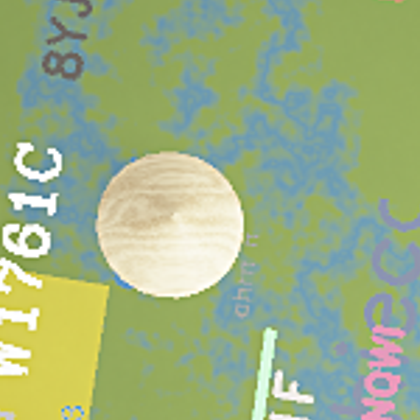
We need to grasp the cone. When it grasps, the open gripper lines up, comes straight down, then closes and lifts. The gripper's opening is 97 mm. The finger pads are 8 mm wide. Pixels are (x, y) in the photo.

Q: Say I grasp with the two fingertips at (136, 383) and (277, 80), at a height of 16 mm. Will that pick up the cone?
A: No
